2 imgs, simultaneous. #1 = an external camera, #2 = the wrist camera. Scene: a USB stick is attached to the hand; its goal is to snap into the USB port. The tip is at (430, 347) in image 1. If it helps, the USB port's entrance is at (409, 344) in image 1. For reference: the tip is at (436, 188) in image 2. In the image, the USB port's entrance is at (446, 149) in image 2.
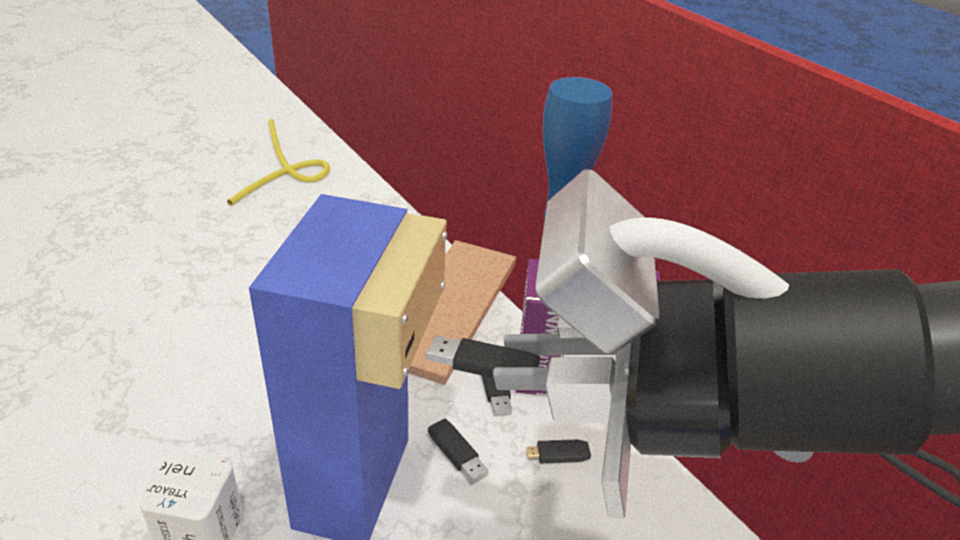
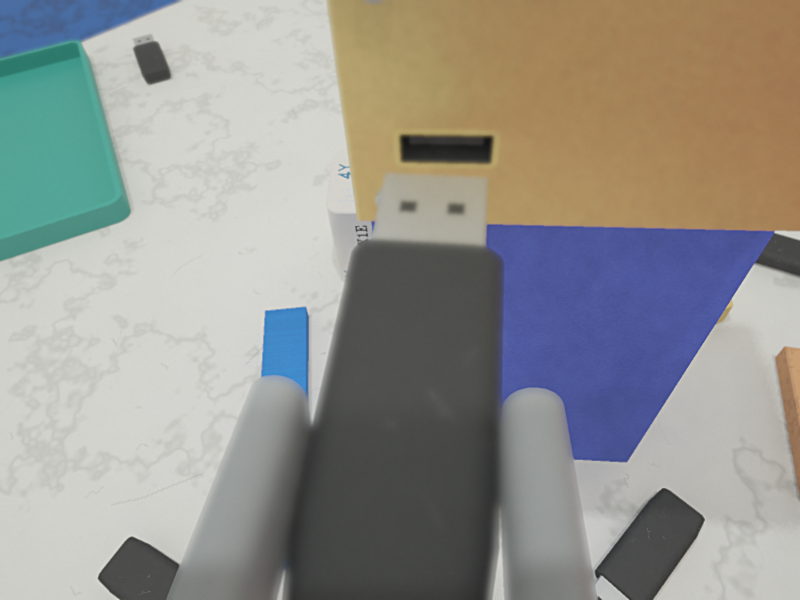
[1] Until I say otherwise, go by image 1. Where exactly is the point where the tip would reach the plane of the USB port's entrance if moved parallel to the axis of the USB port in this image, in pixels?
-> (409, 343)

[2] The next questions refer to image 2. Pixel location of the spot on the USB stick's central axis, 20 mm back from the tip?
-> (419, 324)

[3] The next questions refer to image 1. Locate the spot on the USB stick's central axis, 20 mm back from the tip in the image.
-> (475, 357)

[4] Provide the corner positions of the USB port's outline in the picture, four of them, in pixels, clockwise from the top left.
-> (413, 331), (413, 339), (405, 358), (405, 350)

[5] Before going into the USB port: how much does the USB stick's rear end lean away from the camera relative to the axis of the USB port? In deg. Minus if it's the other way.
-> -2.2

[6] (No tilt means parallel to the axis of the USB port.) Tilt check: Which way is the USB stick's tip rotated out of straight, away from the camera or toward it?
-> The tip is rotated 2.2° away from the camera.

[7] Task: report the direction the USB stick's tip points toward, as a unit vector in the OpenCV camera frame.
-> [-0.96, -0.19, 0.18]

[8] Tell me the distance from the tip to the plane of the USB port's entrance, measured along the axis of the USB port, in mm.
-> 9.8

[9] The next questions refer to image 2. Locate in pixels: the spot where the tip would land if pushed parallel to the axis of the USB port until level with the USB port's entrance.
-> (439, 136)

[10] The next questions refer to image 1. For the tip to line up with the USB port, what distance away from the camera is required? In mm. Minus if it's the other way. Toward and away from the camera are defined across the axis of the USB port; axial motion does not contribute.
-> 2.0

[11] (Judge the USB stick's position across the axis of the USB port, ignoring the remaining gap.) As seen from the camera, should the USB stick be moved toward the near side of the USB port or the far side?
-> far

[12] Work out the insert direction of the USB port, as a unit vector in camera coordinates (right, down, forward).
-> [-0.97, -0.18, 0.14]

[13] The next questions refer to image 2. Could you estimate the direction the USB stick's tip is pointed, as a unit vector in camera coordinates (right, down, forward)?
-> [0.12, -0.78, 0.61]

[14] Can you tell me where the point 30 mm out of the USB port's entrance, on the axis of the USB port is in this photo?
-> (436, 339)

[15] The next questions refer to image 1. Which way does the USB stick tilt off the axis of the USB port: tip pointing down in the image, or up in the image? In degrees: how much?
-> 0.9° up

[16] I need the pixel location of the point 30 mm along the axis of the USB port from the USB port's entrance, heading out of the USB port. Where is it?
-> (476, 358)

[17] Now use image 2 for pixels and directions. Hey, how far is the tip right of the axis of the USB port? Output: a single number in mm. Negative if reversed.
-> -0.9

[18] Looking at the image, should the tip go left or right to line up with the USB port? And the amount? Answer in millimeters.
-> 0.9 mm right
